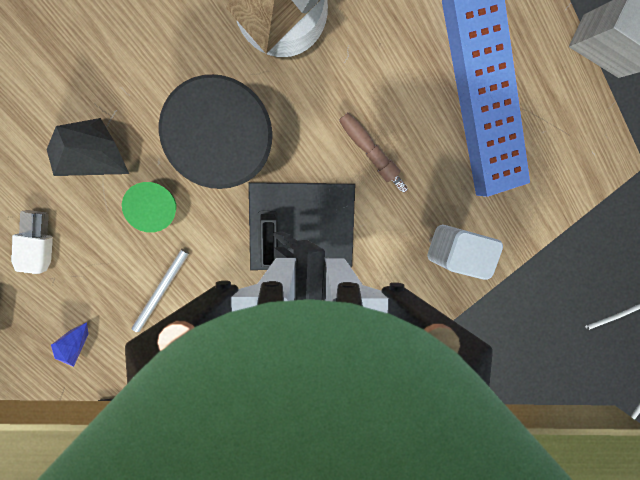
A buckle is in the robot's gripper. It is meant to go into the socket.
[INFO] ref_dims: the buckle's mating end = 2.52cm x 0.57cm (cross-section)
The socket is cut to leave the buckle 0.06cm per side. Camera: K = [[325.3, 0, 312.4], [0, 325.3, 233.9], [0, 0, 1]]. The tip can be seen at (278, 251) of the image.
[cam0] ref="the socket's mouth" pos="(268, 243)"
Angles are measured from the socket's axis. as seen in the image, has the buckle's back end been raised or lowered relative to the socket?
it's been lowered.

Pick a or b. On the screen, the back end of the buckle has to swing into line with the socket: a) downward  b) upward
b

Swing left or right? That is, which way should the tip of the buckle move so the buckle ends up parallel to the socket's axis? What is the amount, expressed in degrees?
19° right

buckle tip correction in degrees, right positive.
19

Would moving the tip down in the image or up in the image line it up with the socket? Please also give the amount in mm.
2.0 mm up
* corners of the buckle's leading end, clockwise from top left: (273, 232), (283, 231), (282, 269), (273, 270)
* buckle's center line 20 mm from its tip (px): (292, 262)
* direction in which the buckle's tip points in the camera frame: [-0.47, -0.25, 0.85]
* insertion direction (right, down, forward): [-0.15, -0.18, 0.97]

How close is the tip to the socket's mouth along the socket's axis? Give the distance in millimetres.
Hard to tell from nearly end-on: roughly 0 to 18 mm. A look from the side would help.
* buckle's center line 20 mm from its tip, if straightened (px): (280, 259)
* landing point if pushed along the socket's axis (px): (277, 246)
